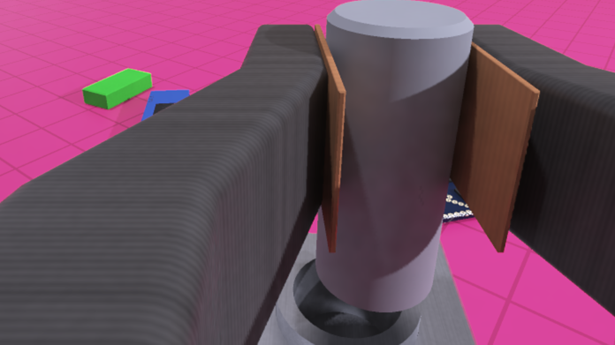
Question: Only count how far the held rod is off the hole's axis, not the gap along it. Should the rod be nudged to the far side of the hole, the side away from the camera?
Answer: Yes
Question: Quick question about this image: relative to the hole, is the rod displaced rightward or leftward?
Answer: It's displaced rightward.
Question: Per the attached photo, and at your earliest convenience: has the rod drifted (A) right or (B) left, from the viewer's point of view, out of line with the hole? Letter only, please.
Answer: A
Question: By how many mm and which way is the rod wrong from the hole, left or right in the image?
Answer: 4.2 mm right
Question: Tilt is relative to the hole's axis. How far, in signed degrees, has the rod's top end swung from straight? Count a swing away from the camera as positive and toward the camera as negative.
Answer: +2°
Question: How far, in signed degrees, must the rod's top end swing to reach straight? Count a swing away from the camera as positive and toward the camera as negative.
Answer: -2°
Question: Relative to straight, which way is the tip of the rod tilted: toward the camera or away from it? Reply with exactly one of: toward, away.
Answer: toward
